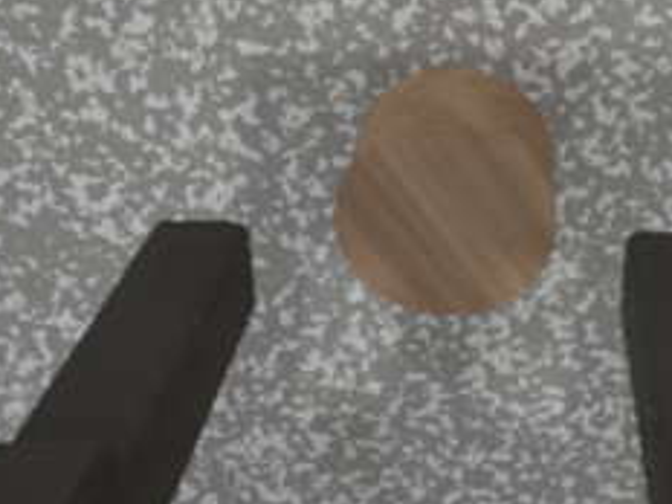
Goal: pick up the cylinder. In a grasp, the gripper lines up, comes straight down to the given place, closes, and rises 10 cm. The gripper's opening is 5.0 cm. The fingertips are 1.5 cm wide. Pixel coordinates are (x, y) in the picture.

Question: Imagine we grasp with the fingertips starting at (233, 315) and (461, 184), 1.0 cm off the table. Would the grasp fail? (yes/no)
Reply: yes
